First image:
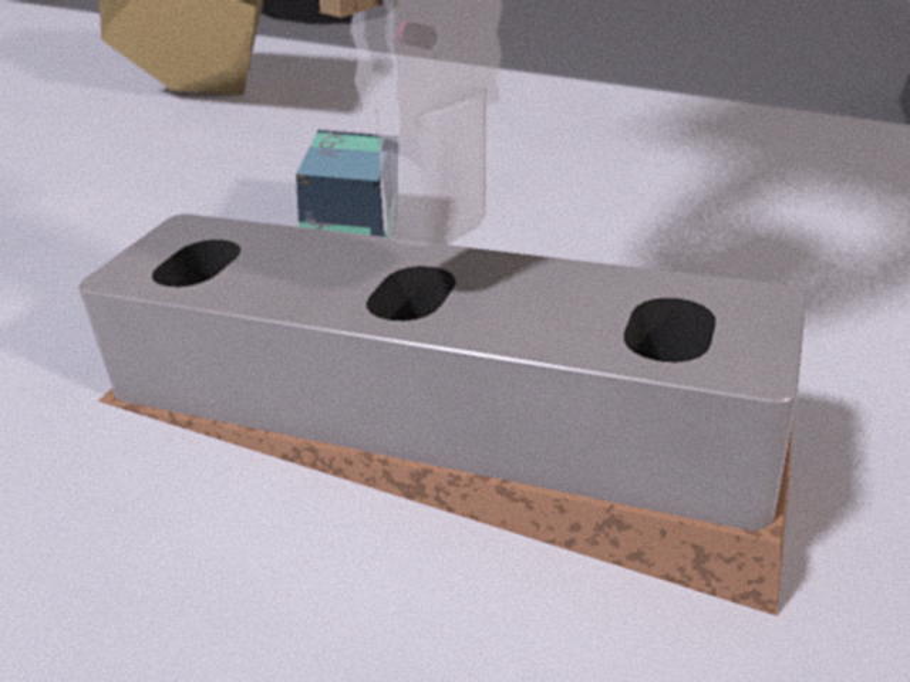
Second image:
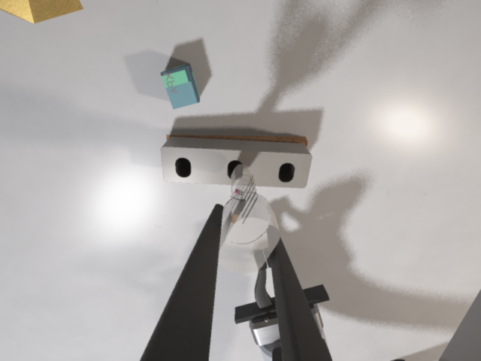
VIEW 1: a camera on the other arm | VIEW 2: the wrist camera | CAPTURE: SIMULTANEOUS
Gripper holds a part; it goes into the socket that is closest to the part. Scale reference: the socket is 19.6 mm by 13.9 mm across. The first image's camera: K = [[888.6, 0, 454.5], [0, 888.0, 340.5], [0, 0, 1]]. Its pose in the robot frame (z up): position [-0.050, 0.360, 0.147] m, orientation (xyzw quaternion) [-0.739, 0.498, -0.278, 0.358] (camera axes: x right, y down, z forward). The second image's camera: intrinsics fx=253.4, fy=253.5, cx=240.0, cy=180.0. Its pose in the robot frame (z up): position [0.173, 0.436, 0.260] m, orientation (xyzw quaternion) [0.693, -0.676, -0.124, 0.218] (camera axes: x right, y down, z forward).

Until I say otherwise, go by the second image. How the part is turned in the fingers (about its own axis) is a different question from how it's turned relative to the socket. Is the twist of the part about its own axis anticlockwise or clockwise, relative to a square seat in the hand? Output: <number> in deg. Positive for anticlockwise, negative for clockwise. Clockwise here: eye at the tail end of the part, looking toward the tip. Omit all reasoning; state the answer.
2

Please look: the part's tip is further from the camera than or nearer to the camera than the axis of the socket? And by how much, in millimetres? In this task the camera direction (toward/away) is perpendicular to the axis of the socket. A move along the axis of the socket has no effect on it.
2.8 mm nearer

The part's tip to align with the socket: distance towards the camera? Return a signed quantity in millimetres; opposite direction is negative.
-2.8

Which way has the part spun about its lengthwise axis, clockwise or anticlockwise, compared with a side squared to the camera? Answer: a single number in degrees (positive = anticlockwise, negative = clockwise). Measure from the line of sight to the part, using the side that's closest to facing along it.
-30

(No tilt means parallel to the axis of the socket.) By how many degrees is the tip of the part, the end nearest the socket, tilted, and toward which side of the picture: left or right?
3° to the left

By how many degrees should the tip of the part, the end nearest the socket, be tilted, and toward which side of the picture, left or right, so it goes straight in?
3° to the right

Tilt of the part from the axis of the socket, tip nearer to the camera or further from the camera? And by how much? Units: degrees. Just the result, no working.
0°

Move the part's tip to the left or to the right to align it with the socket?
Left

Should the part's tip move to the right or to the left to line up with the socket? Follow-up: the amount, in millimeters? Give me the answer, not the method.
4.6 mm left

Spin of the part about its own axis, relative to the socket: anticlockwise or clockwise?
Clockwise
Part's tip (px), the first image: (435, 224)
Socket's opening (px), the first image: (411, 292)
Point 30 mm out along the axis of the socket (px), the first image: (395, 132)
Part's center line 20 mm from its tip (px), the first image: (432, 113)
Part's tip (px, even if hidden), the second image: (240, 173)
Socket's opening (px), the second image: (235, 170)
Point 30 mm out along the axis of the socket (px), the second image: (234, 186)
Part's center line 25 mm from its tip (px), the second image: (241, 188)
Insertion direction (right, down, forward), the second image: [0.00, -0.47, 0.88]
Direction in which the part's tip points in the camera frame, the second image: [-0.05, -0.47, 0.88]
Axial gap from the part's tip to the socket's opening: 12.5 mm
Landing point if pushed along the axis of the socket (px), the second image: (240, 167)
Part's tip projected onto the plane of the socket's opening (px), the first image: (440, 287)
